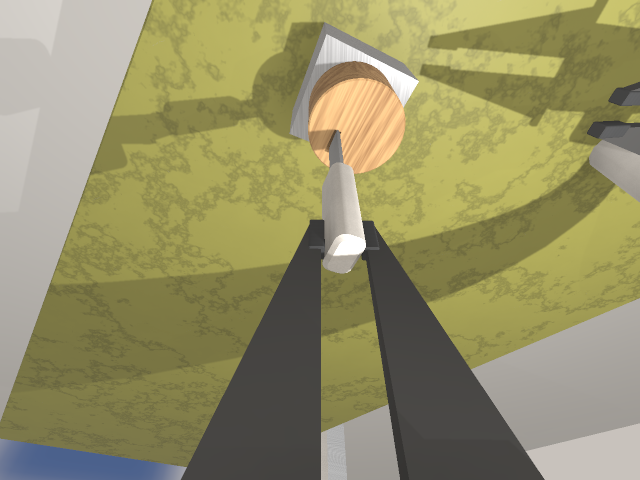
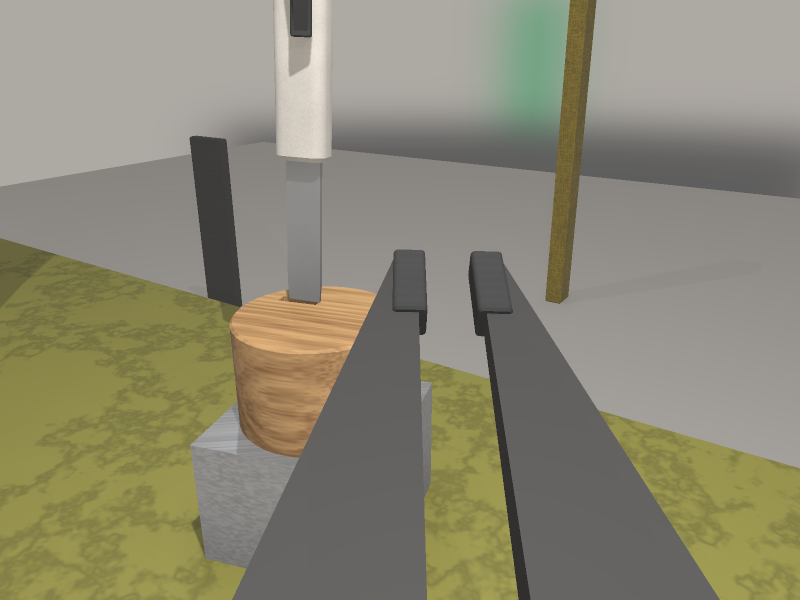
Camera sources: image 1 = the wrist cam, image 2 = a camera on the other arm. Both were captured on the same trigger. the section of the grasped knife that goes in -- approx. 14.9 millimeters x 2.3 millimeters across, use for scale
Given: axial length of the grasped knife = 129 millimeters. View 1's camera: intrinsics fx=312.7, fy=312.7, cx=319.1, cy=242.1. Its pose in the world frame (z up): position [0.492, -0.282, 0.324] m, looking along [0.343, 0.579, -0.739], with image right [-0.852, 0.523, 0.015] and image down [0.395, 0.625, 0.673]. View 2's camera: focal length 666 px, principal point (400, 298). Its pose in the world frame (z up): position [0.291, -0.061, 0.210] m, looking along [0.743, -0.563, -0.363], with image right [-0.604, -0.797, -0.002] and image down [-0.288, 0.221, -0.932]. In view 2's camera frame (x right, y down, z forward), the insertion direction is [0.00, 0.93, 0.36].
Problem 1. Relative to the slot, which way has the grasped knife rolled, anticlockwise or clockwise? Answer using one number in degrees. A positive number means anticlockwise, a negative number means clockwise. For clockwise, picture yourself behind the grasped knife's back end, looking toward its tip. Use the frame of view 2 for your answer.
1.6
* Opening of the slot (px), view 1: (332, 141)
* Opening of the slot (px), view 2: (299, 300)
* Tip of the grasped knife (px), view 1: (334, 138)
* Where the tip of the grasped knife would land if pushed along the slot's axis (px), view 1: (333, 138)
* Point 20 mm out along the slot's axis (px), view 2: (296, 256)
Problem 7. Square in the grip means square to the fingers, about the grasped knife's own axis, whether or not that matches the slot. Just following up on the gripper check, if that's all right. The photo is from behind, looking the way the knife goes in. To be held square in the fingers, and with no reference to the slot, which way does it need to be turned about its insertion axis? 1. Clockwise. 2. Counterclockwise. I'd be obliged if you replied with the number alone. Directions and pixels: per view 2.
2
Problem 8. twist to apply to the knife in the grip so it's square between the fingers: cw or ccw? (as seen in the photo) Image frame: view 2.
ccw
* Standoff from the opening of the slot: 0.4 mm
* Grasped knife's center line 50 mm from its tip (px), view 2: (304, 185)
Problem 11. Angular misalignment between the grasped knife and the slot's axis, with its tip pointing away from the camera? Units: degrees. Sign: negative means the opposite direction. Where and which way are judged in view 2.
-0.9
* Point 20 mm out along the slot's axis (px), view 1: (334, 154)
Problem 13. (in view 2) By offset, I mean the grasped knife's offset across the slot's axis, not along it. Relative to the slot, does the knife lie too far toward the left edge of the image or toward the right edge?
It lies too far toward the right edge.
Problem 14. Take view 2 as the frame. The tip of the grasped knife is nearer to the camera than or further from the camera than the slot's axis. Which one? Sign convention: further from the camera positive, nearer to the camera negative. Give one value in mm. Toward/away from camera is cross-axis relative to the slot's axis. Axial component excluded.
-1.0
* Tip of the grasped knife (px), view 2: (305, 300)
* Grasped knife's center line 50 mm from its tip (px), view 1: (336, 170)
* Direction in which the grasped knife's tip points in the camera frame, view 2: [-0.04, 0.94, 0.34]
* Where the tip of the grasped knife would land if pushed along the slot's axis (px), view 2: (305, 300)
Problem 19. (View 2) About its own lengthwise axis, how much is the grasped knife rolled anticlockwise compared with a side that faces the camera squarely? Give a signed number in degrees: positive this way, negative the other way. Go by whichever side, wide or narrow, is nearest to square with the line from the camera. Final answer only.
-23.7
